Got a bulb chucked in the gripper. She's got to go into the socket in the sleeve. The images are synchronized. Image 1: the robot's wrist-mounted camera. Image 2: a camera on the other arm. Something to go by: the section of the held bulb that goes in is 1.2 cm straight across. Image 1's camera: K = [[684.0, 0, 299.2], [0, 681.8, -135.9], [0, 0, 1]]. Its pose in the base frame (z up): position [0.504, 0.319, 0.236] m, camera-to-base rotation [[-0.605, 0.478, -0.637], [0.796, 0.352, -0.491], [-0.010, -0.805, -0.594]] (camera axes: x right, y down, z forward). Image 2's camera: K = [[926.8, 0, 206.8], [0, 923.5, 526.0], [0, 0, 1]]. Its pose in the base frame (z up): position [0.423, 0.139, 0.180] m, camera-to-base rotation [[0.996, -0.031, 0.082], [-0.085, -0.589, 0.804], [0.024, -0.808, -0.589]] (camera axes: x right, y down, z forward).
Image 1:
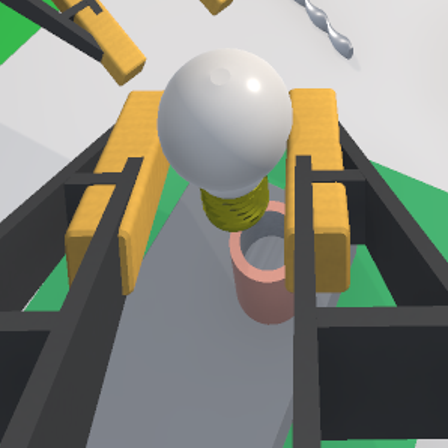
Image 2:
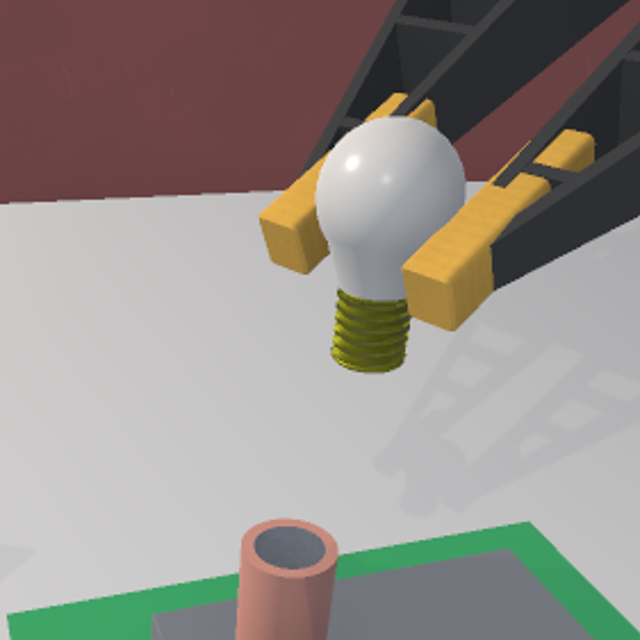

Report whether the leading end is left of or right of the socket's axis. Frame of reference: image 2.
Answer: right
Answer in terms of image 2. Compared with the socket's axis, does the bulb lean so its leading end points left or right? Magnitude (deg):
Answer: 0°
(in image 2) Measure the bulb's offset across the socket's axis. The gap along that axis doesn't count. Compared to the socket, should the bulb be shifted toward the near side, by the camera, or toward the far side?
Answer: Toward the near side, 4.9 mm.
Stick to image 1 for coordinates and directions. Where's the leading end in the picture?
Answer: (236, 200)
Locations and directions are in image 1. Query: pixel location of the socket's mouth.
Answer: (268, 239)
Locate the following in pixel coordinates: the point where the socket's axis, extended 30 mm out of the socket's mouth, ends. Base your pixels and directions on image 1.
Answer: (263, 166)
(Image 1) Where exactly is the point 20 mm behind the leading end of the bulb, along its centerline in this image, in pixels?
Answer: (228, 136)
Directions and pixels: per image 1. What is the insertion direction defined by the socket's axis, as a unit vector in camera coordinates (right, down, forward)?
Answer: [0.01, 0.80, 0.59]
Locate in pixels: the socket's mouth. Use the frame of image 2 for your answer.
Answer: (289, 547)
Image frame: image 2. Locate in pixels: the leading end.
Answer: (367, 358)
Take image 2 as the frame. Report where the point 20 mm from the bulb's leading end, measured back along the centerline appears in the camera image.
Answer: (384, 232)
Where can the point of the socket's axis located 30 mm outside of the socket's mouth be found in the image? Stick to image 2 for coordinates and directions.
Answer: (304, 397)
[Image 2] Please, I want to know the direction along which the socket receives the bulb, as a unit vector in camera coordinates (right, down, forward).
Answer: [-0.02, 0.81, 0.59]
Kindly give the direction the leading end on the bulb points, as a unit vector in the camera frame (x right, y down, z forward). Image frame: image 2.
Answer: [-0.02, 0.81, 0.59]
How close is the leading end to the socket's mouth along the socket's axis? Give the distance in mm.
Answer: 35.5 mm
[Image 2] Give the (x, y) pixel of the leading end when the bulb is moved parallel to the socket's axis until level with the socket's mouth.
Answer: (342, 537)
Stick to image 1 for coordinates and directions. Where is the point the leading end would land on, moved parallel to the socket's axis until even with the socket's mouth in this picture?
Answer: (247, 286)
